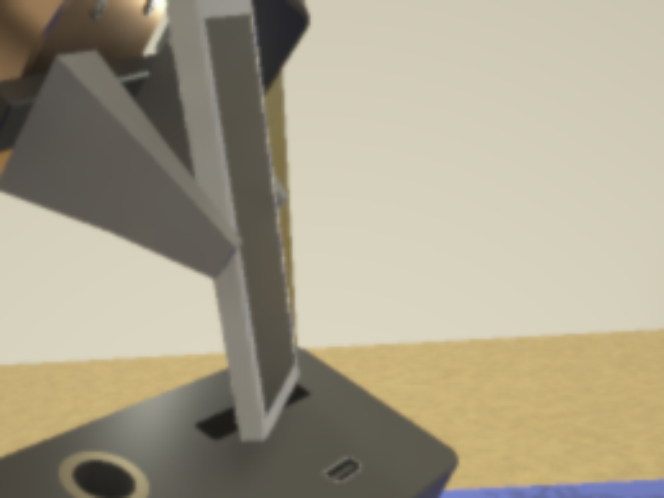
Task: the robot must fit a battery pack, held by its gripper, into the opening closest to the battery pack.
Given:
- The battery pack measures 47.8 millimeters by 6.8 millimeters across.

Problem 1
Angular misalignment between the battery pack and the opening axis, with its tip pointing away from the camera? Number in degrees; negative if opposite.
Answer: -6

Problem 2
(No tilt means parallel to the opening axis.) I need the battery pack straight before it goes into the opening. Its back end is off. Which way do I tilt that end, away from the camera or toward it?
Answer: Toward the camera.

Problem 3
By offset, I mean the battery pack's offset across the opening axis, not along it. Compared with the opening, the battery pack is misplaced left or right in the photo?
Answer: Right

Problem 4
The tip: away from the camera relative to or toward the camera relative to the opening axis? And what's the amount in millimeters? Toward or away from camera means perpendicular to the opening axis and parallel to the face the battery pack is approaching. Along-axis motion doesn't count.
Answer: 2.1 mm toward

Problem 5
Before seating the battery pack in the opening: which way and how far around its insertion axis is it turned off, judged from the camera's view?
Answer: counterclockwise 23°

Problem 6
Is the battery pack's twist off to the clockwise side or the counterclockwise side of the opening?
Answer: counterclockwise

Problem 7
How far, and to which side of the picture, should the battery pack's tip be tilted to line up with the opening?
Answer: 28° to the left
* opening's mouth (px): (256, 408)
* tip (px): (272, 407)
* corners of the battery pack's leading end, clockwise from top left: (278, 377), (297, 376), (264, 441), (242, 442)
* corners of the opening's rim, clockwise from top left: (191, 424), (291, 379), (313, 394), (215, 442)
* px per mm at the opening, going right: 3.6
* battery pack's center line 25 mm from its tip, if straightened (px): (302, 326)
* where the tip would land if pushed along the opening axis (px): (268, 417)
